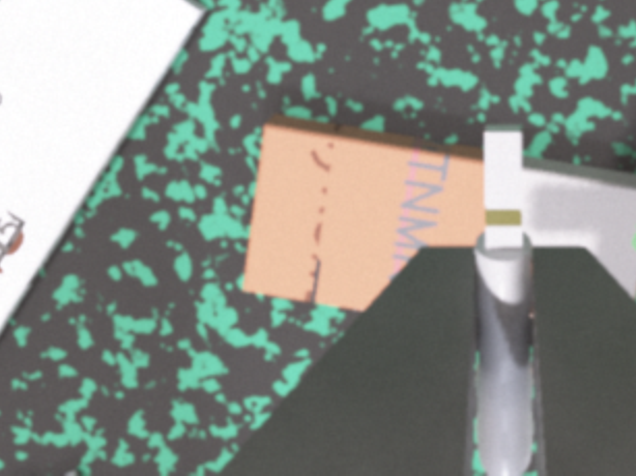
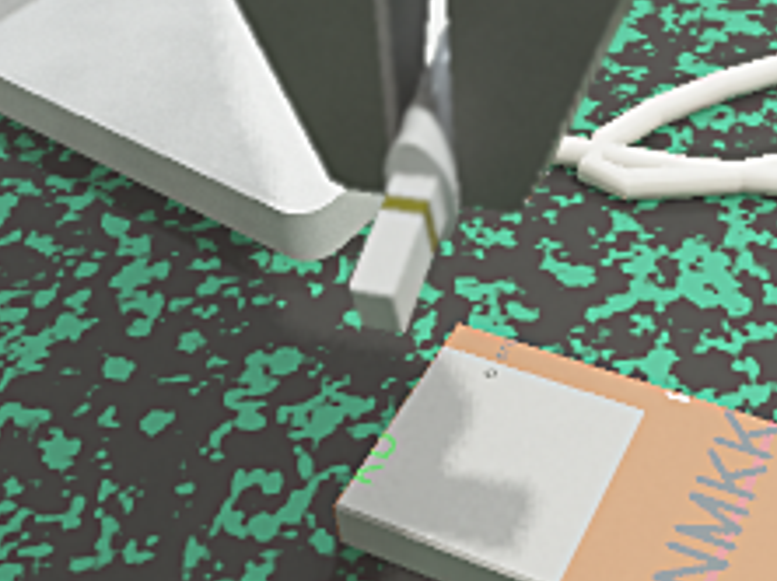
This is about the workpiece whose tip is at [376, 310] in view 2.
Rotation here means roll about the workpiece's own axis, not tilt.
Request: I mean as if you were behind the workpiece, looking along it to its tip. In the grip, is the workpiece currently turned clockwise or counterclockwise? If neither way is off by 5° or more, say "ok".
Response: ok

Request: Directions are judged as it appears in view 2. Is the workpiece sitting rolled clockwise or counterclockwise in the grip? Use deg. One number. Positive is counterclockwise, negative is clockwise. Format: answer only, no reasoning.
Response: 0

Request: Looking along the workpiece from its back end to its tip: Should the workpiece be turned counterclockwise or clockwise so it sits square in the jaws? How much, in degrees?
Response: 0°
